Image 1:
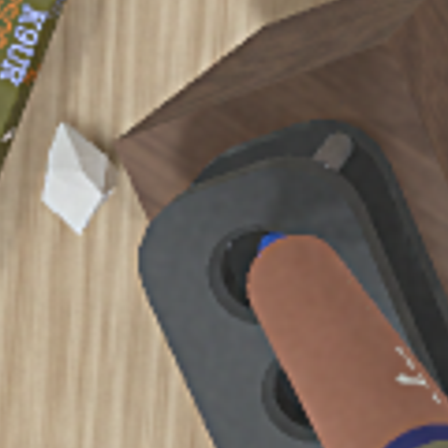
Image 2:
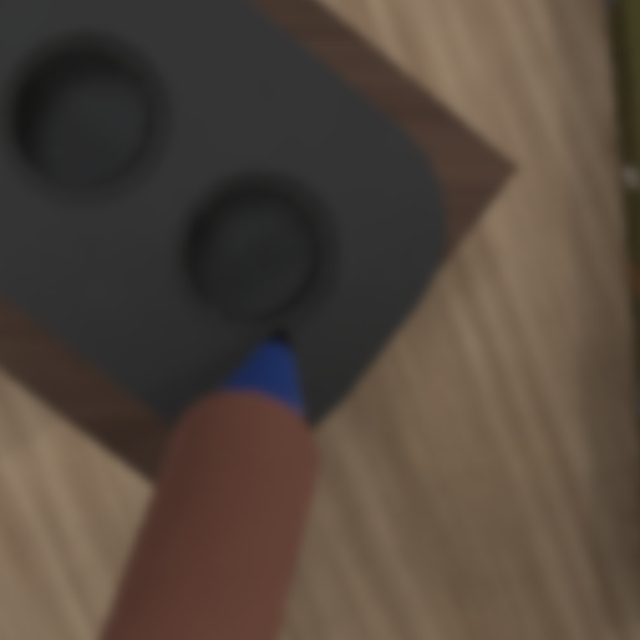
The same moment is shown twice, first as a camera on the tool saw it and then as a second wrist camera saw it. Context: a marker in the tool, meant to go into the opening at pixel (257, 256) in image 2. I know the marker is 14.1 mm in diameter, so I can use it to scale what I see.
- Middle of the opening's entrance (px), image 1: (260, 275)
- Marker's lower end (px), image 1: (266, 235)
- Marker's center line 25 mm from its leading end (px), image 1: (294, 279)
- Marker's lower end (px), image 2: (281, 332)
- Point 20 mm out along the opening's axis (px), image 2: (302, 284)
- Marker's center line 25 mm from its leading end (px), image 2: (245, 453)
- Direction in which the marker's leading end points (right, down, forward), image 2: [0.17, -0.44, 0.88]
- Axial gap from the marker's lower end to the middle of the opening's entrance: 1.7 mm
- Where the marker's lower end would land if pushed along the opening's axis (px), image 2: (278, 330)
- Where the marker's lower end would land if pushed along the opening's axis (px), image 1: (269, 231)
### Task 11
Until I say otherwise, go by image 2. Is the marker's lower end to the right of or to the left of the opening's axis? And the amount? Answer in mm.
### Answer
2.2 mm right
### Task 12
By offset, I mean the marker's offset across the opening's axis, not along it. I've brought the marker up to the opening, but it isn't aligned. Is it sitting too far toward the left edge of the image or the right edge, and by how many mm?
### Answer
The right edge, 2.2 mm
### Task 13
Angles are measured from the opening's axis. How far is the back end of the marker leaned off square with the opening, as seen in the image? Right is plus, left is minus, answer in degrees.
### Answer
-20°
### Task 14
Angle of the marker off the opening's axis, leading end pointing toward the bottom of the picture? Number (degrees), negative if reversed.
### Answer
-17
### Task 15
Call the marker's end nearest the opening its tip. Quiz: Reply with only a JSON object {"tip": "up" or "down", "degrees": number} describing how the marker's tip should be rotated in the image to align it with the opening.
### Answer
{"tip": "down", "degrees": 17}
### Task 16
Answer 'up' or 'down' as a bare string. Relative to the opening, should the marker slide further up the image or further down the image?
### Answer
up
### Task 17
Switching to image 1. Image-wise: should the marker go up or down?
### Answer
Down
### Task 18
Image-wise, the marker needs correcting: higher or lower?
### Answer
Lower
